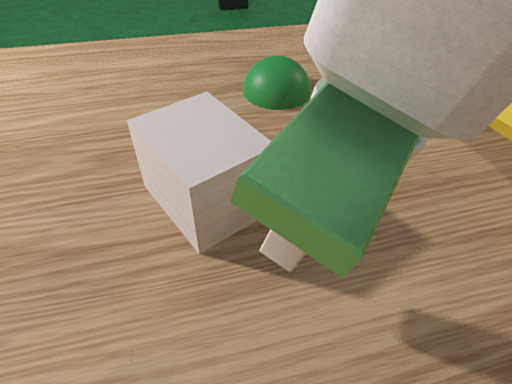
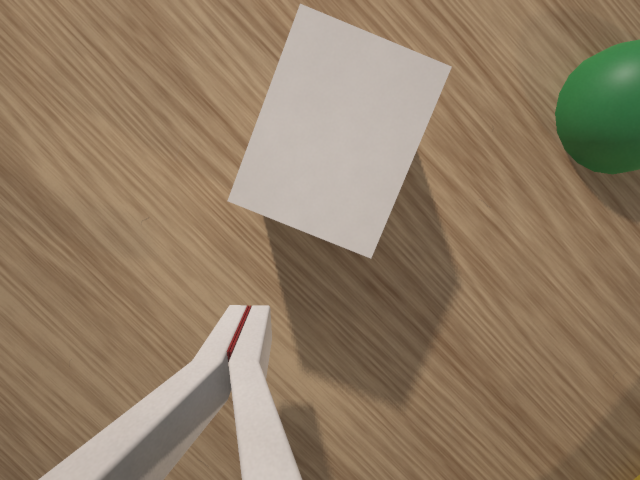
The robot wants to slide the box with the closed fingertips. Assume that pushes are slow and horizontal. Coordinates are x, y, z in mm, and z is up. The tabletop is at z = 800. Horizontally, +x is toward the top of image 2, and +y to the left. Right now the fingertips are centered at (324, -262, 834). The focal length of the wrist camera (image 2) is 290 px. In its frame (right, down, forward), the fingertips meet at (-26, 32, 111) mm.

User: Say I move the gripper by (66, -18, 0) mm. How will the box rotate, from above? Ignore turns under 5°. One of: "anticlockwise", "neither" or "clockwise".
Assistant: clockwise

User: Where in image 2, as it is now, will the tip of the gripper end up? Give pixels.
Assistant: (296, 144)

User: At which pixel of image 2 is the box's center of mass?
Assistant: (334, 152)

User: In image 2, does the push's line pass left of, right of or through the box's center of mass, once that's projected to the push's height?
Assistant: Left of it

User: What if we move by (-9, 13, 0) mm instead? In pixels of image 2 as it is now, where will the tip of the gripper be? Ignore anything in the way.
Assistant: (218, 344)

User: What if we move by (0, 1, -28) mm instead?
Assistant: (263, 300)
